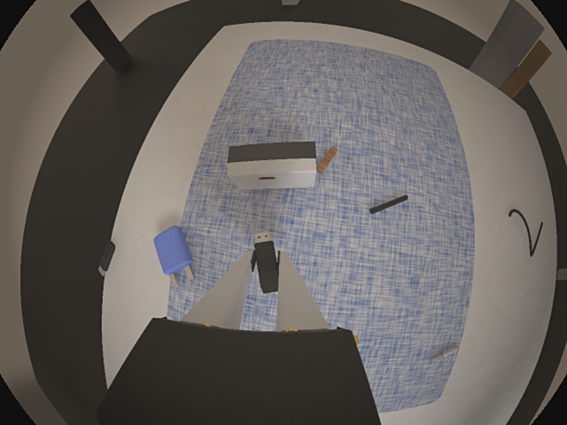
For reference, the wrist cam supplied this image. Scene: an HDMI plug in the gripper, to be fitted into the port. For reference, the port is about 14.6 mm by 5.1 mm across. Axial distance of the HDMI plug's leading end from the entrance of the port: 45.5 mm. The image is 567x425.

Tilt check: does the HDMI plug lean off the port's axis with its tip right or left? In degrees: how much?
Left, 9.1 deg
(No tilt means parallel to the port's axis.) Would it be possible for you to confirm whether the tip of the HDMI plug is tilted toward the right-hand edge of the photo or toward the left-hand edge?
It is tilted toward the left-hand edge.
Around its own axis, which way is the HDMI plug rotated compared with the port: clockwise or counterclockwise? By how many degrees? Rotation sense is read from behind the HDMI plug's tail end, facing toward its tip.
Can't tell exactly from this view: somewhere between 11.0 deg clockwise and 18.0 deg counterclockwise. A closer look or another angle would help.
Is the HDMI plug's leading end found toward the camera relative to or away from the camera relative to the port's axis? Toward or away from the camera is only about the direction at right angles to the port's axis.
Away
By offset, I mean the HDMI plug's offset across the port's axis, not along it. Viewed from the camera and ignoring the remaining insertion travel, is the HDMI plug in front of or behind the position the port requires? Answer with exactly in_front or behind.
behind
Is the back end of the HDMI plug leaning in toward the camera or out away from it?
toward
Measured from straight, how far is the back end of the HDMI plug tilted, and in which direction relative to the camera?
10.8°, toward the camera
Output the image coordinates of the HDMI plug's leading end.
(262, 232)
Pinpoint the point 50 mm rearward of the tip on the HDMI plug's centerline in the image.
(271, 291)
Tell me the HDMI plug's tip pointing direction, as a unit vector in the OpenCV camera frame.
[-0.18, -0.90, 0.39]
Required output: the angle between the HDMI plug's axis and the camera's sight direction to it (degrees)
71.6 deg
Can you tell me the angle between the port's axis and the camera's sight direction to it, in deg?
66.8 deg
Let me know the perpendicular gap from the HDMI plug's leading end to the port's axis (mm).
11.6 mm
